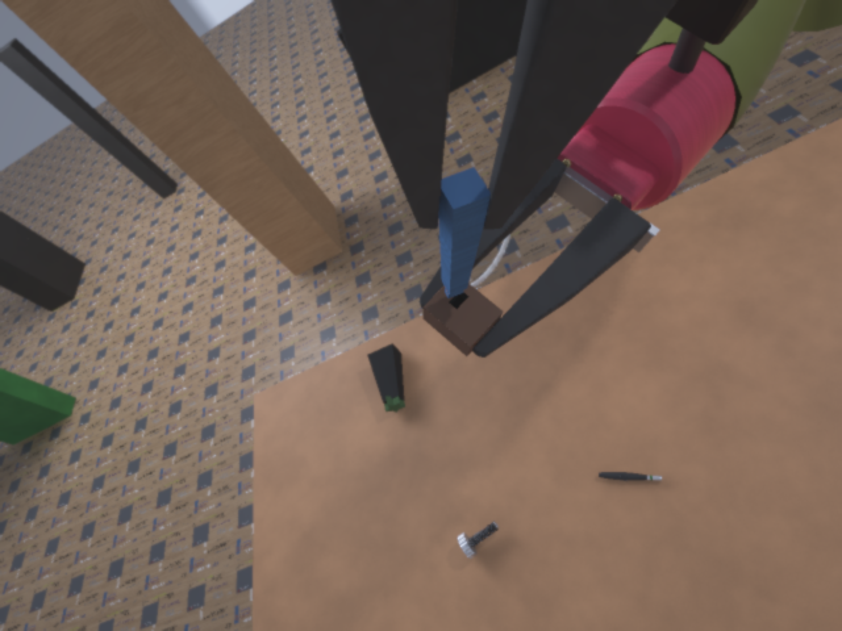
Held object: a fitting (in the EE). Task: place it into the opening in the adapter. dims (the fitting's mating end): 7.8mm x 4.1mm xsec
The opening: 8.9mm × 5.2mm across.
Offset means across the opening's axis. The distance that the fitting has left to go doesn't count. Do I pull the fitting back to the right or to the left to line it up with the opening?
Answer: right

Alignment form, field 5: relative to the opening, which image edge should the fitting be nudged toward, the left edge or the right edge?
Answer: Right edge

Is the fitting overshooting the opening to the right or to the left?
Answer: left

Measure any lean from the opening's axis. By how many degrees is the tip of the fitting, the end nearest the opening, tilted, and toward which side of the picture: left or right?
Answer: 2° to the right

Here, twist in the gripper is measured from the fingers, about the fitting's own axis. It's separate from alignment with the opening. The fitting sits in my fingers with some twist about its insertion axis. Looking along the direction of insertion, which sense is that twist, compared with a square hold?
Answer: Counterclockwise

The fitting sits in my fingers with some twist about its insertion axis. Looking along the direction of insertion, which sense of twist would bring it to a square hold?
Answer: Clockwise

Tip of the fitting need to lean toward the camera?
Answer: No

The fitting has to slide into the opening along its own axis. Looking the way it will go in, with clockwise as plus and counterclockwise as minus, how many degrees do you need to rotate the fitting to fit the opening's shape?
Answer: -23°

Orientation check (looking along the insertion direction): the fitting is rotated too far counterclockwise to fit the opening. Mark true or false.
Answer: False

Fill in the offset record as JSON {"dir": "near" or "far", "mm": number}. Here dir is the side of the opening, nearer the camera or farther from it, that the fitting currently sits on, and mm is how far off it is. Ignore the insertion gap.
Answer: {"dir": "far", "mm": 1.8}
